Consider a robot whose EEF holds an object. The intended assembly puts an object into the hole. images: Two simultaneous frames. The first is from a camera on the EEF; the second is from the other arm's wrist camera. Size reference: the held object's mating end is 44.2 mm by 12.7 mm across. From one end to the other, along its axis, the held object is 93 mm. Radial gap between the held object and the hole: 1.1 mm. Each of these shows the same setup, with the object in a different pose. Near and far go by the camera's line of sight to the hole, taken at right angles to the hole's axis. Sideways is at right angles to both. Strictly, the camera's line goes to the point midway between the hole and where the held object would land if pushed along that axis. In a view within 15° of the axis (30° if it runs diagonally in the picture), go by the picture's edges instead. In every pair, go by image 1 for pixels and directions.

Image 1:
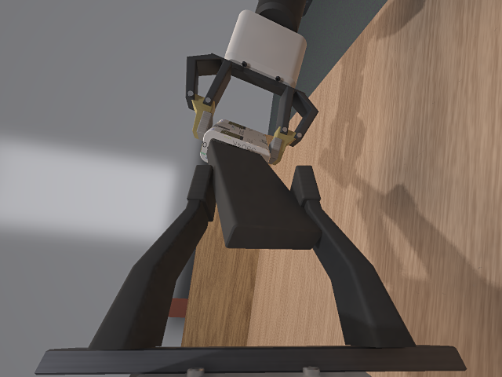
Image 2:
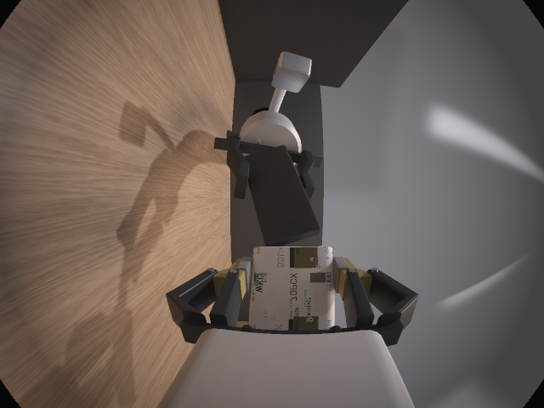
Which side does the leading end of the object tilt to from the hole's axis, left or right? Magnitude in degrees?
Left, 17.6°
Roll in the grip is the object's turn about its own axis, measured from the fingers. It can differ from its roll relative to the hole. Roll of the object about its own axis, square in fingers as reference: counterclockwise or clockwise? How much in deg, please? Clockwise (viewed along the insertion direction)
Clockwise, 21.3°
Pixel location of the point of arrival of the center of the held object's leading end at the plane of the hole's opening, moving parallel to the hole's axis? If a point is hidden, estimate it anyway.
[235, 151]
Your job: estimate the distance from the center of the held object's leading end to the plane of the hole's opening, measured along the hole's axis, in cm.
0.8 cm

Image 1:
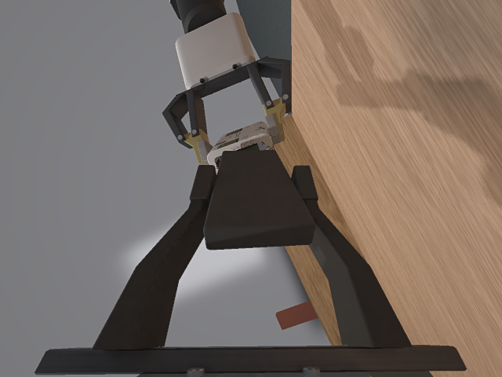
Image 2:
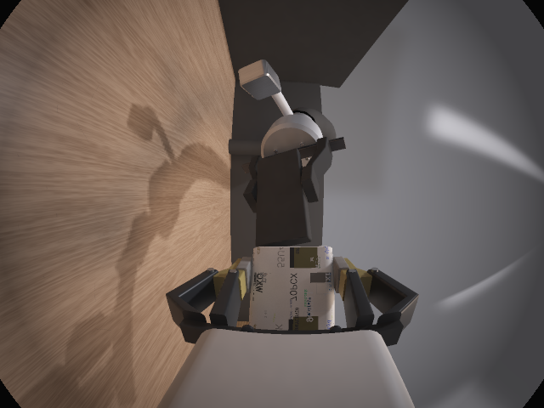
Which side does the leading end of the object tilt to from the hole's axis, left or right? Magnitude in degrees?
Left, 4.4°
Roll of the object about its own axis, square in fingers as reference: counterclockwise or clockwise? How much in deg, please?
Clockwise, 0.1°
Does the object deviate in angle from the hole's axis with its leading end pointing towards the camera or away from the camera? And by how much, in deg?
Towards, 0.9°
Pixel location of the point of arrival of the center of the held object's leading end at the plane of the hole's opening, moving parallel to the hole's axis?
[249, 155]
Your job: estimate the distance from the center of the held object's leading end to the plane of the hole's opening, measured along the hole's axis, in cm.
0.6 cm

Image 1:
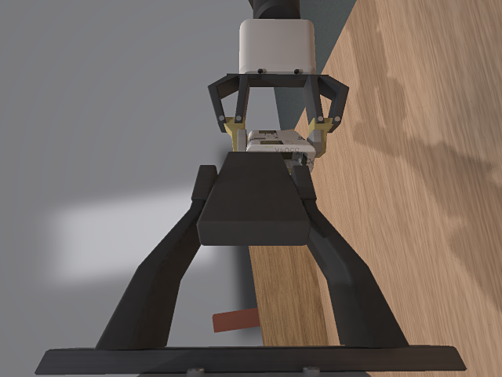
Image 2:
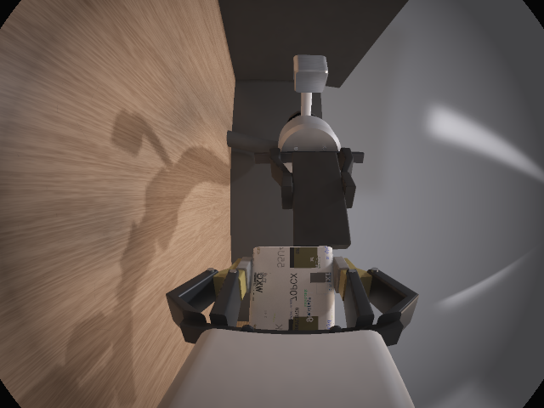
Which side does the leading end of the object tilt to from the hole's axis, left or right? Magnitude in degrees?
Right, 0.1°
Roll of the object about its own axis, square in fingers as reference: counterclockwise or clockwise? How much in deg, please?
0.0°
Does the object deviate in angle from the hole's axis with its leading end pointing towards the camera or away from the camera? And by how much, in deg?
Towards, 0.5°
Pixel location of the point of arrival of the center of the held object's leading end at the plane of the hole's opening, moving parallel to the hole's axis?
[254, 158]
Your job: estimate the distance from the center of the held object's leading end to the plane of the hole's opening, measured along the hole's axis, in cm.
0.2 cm

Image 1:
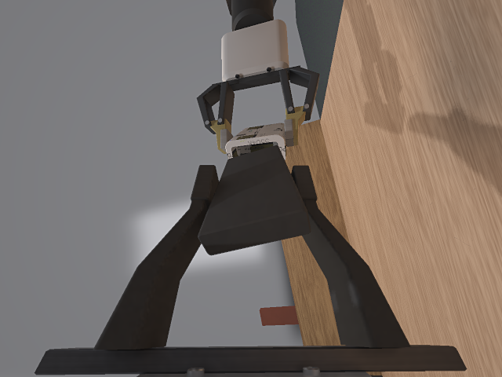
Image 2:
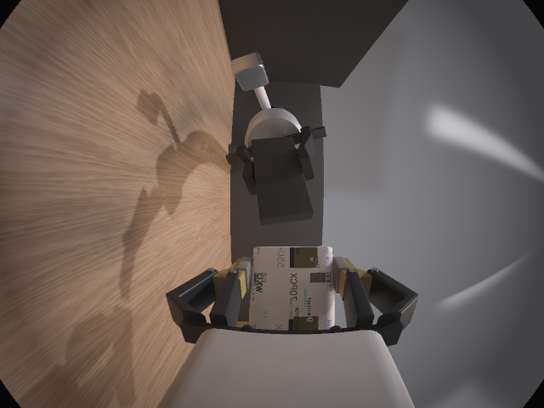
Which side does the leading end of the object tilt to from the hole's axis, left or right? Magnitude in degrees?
Left, 8.7°
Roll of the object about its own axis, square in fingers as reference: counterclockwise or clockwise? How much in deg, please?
Counterclockwise, 16.7°
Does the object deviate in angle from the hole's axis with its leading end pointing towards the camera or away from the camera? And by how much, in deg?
Away, 5.6°
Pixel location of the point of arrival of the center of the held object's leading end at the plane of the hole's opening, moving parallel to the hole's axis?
[259, 149]
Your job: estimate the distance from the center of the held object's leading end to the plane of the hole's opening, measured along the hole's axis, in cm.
2.7 cm
